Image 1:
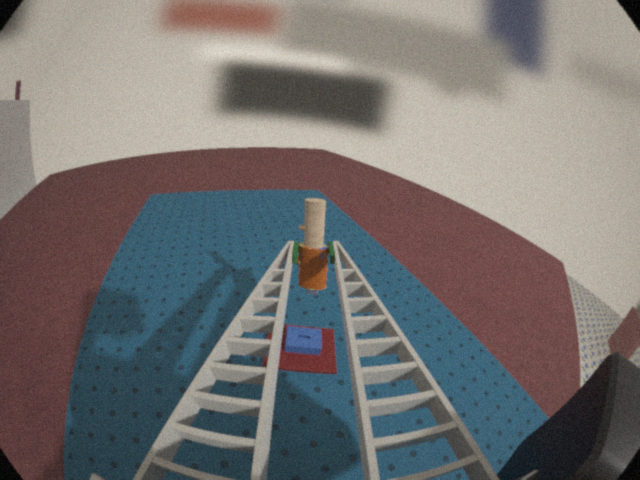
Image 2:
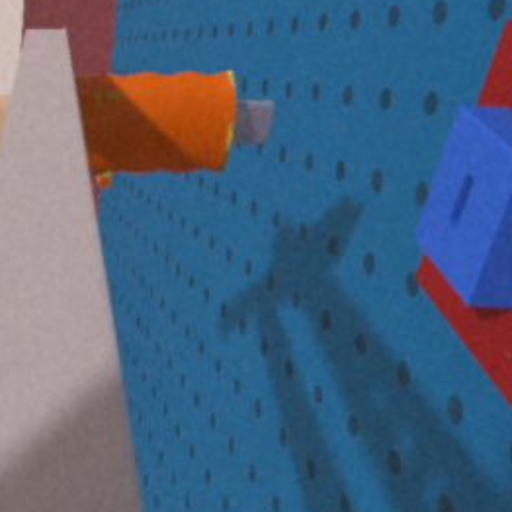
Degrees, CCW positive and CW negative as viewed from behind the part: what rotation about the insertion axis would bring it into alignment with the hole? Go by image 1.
9°
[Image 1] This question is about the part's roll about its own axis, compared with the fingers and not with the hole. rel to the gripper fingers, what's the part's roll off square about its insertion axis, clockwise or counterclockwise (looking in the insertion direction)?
clockwise
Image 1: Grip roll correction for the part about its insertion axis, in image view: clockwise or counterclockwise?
counterclockwise
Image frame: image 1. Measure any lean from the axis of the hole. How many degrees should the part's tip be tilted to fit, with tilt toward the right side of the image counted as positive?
-6°
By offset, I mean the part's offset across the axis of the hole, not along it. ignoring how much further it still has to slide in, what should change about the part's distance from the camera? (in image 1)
make it closer
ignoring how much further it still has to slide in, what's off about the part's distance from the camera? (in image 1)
it's too far
